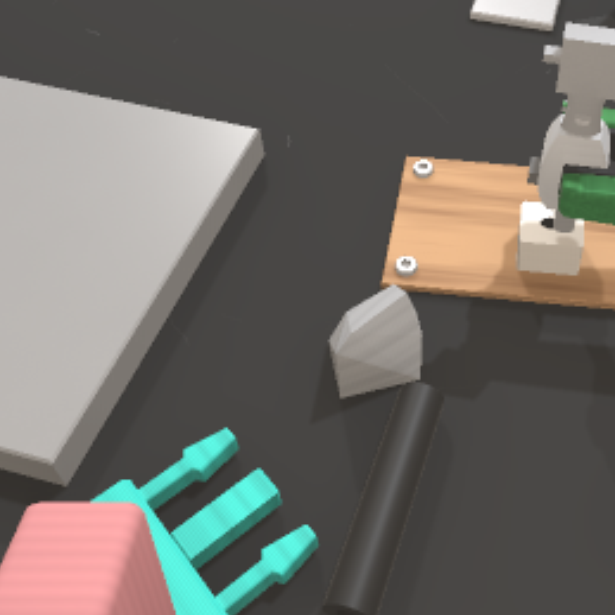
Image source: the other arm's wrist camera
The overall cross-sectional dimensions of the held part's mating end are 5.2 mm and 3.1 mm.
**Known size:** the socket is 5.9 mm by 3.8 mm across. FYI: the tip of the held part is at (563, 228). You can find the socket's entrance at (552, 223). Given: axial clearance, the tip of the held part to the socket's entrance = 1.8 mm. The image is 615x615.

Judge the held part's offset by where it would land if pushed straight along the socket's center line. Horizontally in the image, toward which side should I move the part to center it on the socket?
The left.
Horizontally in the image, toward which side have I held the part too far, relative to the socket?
The right.
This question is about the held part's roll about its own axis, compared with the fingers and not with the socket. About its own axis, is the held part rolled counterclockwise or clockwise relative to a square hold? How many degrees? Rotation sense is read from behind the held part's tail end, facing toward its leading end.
Hard to tell from this view: somewhere between 18° clockwise and 18° counterclockwise. A closer look or another angle would help.
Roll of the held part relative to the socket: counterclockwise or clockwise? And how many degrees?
Can't tell exactly from this view: somewhere between 34° clockwise and 2° counterclockwise. A closer look or another angle would help.
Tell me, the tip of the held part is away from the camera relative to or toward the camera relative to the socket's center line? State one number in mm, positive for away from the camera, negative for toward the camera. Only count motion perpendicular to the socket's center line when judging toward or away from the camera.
-2.6
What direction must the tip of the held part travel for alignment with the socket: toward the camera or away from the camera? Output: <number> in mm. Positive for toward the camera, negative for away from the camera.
-2.6
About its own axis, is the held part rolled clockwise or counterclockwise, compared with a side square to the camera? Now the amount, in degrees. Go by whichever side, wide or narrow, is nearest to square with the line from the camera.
Hard to tell from this view: somewhere between 27° clockwise and 9° counterclockwise. I'd look again from closer, or from another side.
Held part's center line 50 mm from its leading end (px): (590, 71)
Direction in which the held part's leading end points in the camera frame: [-0.03, 0.64, 0.77]
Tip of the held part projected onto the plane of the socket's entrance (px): (562, 233)
